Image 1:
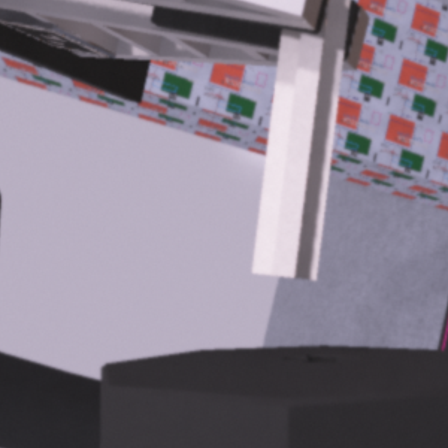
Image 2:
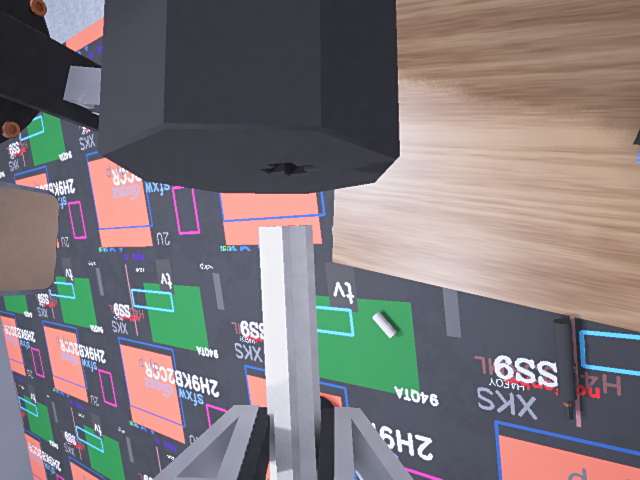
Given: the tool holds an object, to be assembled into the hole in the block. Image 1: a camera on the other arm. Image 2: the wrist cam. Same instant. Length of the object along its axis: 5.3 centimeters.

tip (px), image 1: (284, 276)
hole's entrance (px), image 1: (321, 358)
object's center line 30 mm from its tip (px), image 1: (312, 51)
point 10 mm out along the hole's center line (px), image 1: (321, 280)
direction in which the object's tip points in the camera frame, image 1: [-0.12, 0.99, -0.02]
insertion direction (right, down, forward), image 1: [0.00, 1.00, -0.02]
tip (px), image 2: (285, 226)
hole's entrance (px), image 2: (290, 169)
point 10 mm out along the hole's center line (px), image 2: (290, 226)
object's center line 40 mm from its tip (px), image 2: (296, 469)
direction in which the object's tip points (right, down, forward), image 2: [-0.04, -1.00, -0.02]
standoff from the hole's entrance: 10.5 mm
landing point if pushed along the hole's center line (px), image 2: (285, 162)
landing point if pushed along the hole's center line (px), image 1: (284, 357)

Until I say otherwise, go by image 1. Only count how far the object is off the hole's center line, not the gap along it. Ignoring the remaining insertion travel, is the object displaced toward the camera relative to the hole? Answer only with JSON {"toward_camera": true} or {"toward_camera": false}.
{"toward_camera": false}

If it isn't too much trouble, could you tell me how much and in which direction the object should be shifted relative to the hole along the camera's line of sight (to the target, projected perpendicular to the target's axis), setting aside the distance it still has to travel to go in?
1.7 mm toward the camera

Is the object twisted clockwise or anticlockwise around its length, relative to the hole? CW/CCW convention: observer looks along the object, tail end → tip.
anticlockwise

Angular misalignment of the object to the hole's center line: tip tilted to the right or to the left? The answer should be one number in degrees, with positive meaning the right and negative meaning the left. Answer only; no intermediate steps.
-7

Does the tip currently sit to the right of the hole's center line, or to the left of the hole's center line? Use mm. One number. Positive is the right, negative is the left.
-4.8

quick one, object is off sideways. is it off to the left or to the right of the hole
to the left

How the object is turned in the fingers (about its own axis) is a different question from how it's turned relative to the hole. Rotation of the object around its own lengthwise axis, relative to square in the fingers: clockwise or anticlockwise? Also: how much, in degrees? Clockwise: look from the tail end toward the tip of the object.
anticlockwise, 20 deg

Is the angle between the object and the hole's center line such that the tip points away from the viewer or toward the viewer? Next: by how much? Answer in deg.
away, 1 deg

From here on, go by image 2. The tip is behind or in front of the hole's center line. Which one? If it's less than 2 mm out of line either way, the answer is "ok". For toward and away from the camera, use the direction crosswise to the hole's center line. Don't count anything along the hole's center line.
in front

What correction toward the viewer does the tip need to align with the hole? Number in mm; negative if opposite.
-5.1

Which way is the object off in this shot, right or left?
It's off to the left.

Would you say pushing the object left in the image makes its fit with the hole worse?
Yes

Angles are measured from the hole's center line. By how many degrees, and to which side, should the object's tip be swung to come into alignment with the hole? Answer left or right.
3 degrees, right
